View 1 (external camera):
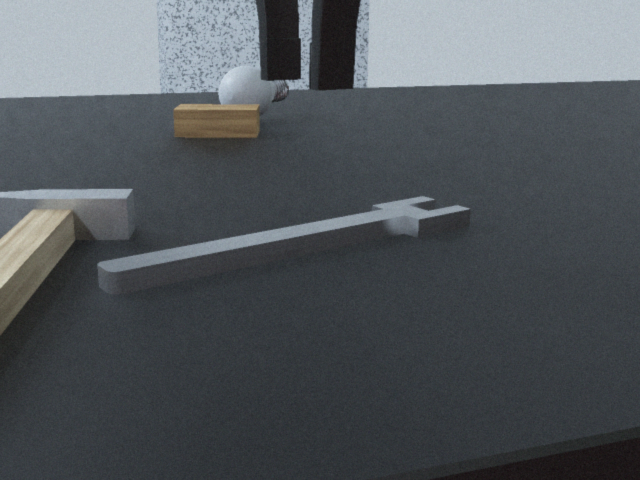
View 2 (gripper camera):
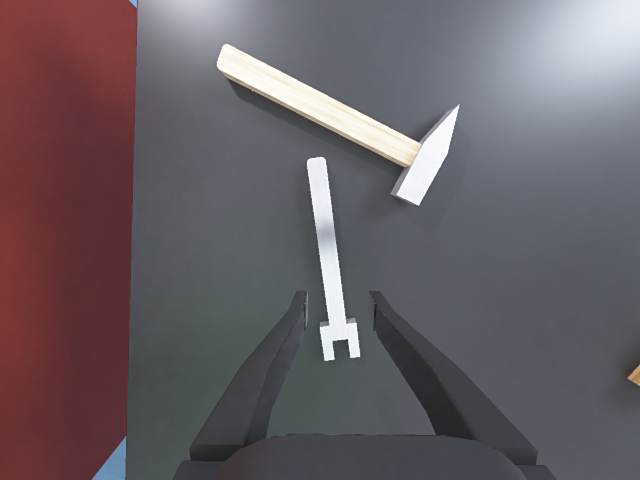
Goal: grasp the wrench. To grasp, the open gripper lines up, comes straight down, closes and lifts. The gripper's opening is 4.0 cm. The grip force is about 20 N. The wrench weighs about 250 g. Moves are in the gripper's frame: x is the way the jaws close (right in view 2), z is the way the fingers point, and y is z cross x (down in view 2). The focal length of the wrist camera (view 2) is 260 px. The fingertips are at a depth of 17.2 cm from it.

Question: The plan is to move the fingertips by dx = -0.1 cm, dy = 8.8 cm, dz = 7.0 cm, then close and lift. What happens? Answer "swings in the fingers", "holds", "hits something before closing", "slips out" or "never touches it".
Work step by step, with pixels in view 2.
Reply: Open fingertips: (311, 353) and (352, 354)
Their height above the table: 0.5 cm
Way in: a finger hits the wrench at (352, 357).
Answer: hits something before closing
